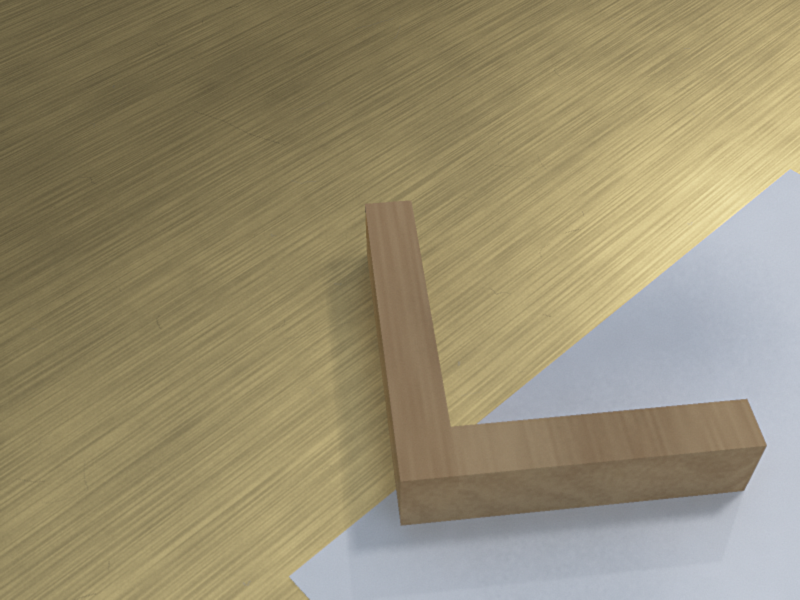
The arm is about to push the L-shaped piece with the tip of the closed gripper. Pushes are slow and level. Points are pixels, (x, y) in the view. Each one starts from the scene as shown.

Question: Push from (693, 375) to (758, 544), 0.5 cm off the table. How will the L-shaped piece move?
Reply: It slides, and turns clockwise by about 25° (seen from above).

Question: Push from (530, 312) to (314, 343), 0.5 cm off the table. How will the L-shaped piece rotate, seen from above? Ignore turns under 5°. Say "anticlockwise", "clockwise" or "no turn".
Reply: anticlockwise

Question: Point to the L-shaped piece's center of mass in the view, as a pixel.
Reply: (487, 394)

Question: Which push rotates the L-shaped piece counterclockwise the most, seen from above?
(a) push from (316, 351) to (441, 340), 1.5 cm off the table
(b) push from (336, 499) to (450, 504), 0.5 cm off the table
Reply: (b)

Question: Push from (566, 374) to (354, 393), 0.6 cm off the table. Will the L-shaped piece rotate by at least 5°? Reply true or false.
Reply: true

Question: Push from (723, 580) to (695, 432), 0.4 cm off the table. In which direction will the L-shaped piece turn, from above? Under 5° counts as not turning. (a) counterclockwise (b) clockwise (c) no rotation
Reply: a
